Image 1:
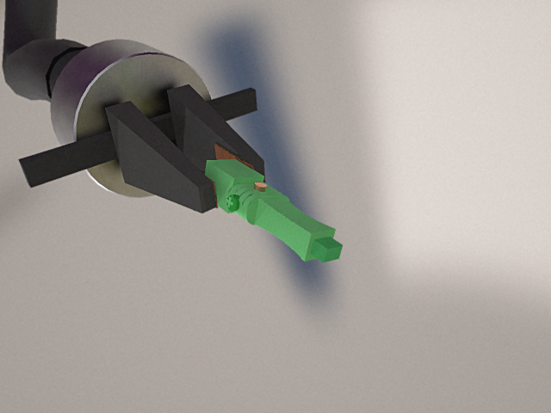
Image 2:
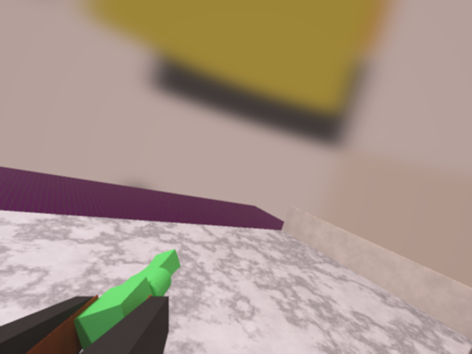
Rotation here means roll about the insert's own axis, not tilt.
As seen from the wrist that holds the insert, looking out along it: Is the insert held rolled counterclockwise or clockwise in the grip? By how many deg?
counterclockwise, 18.4 degrees
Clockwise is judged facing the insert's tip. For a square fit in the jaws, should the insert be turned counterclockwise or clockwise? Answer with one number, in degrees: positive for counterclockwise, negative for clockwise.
18.4
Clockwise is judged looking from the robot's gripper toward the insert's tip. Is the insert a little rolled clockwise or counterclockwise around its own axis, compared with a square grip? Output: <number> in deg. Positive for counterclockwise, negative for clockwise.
18.4
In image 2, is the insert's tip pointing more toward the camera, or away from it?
away
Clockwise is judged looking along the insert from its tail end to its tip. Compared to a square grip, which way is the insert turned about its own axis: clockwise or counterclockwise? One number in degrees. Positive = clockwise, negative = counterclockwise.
-18.4
